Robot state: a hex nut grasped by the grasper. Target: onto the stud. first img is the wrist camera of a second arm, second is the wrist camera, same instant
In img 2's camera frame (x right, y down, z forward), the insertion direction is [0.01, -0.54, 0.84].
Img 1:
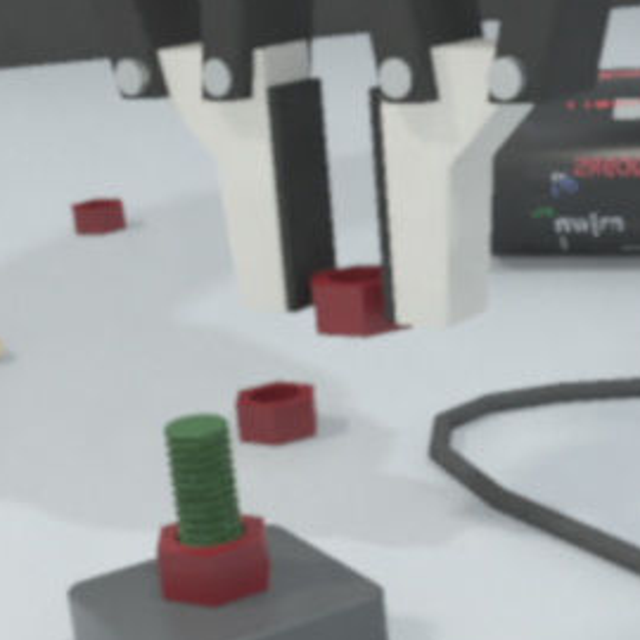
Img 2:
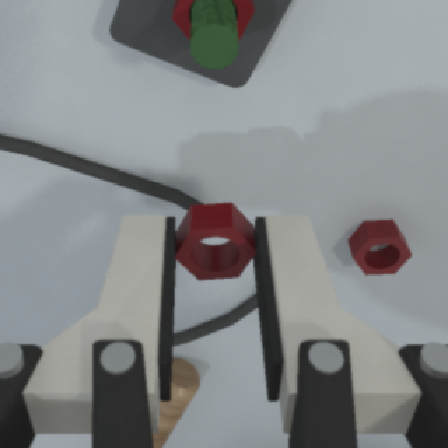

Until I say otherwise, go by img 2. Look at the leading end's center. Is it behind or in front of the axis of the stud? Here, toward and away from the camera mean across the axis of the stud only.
Behind

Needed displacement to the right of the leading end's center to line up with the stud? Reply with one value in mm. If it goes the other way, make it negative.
1

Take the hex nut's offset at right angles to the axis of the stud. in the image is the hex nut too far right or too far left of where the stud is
too far left

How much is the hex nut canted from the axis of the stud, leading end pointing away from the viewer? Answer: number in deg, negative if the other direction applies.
-2
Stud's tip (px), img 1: (195, 423)
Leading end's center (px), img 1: (364, 325)
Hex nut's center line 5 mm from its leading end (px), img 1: (361, 288)
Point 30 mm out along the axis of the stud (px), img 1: (161, 170)
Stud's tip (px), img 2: (214, 48)
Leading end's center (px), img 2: (214, 228)
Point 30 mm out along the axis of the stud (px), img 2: (218, 158)
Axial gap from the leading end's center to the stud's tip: 2 mm
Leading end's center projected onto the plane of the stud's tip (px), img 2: (214, 221)
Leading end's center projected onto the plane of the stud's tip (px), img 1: (365, 337)
